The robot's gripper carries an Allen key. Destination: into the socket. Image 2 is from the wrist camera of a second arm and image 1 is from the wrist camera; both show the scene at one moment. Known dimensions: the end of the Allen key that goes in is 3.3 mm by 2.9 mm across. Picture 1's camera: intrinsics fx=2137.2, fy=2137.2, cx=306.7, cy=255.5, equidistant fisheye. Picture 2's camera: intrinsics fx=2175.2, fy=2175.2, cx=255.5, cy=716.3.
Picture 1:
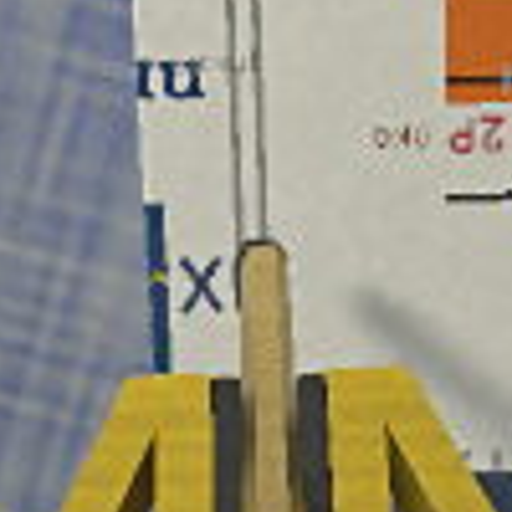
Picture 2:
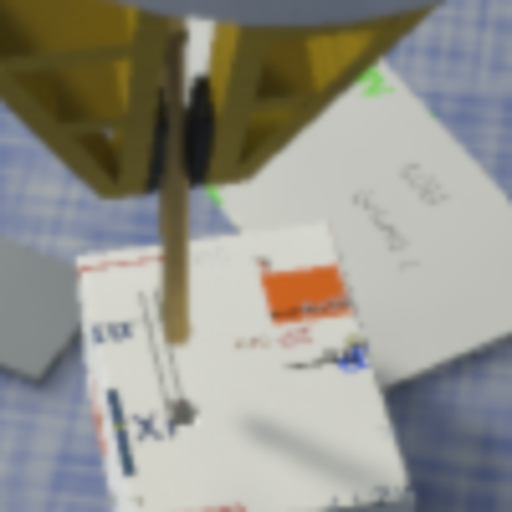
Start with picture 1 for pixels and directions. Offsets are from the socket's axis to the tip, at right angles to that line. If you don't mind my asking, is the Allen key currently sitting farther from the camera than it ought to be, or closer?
closer
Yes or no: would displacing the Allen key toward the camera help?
No
